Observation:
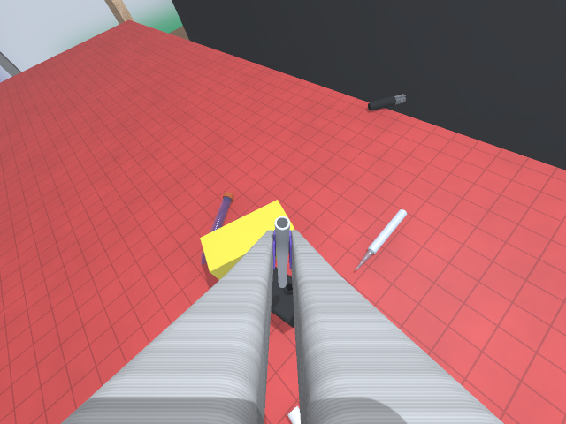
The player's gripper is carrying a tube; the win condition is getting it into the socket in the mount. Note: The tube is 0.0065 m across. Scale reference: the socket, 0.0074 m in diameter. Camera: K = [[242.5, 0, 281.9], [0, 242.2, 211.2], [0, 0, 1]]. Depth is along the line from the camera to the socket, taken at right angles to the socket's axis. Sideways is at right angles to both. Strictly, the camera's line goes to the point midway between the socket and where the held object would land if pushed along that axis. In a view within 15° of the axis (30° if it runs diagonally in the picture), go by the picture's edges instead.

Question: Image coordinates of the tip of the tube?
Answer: [282, 284]

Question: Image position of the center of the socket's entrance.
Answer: [289, 287]

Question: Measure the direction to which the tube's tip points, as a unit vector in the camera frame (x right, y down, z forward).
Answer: [0.00, 0.49, 0.87]

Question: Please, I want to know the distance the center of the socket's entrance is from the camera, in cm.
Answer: 22.9 cm

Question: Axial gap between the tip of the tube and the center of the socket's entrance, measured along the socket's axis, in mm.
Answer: Hard to tell at this size: roughly 9 to 33 mm. A closer look would help.

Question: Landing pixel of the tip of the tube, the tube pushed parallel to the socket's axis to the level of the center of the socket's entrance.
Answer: [286, 291]

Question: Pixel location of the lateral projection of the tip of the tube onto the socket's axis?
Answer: [285, 279]

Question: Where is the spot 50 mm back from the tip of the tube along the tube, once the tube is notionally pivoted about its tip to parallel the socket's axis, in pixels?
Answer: [267, 260]

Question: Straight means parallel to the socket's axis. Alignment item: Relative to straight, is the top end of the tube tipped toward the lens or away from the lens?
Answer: The top end is tipped 10° toward the lens.

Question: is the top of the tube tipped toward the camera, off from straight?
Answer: yes

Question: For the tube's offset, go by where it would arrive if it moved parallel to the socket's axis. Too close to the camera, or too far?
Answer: Too close.

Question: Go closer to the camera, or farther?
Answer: Farther.
